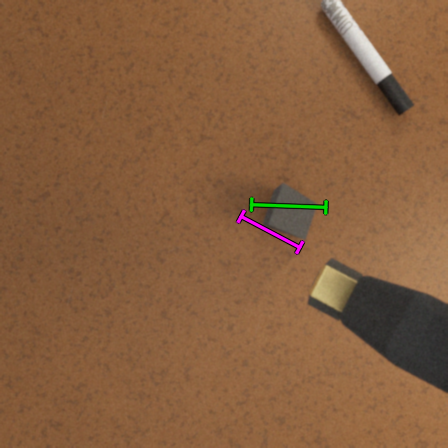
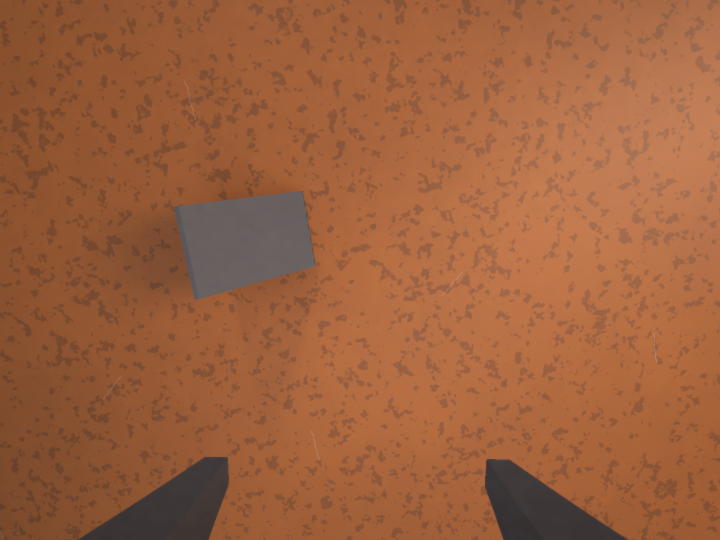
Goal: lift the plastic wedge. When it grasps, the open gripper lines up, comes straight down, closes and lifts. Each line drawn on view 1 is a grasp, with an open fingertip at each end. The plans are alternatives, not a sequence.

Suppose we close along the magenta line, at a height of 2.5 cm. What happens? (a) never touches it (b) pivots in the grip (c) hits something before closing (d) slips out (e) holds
d

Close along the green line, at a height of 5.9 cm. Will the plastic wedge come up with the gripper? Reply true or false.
false

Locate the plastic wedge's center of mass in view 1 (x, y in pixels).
(286, 211)
